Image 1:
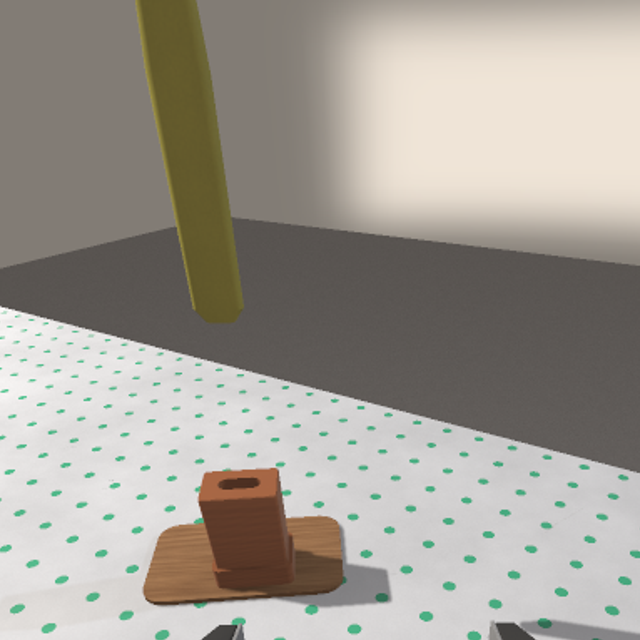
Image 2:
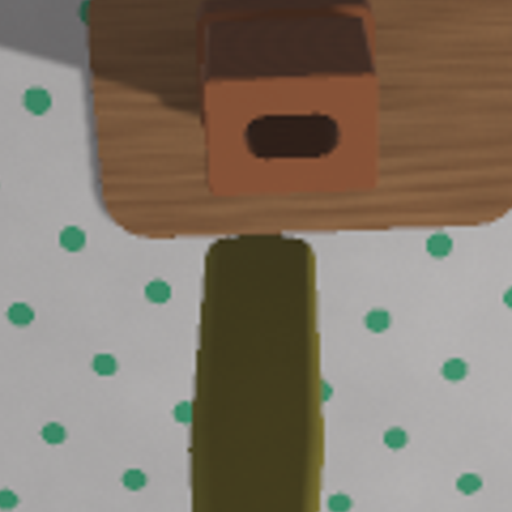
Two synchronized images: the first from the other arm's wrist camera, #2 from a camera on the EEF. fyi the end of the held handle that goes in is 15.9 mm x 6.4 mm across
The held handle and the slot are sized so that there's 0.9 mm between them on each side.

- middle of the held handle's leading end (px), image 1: (221, 321)
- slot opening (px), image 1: (239, 483)
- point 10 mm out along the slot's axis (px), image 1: (234, 461)
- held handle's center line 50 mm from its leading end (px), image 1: (185, 113)
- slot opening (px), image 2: (291, 136)
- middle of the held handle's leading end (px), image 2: (260, 247)
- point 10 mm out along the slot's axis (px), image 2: (293, 156)
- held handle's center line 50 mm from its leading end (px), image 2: (257, 418)
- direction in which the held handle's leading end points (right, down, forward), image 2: [0.01, -0.54, 0.84]
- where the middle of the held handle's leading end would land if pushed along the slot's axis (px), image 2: (255, 101)
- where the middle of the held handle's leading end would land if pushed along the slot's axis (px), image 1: (253, 491)
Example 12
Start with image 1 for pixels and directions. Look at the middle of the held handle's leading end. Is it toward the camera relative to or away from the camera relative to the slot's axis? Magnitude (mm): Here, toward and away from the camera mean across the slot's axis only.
toward, 7.9 mm
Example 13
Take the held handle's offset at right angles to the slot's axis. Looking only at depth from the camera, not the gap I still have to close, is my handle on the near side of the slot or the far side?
It's on the near side.
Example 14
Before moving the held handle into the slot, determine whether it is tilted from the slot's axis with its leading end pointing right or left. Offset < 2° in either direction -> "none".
none
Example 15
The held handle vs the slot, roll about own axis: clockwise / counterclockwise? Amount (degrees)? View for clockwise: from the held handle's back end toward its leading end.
clockwise, 2°
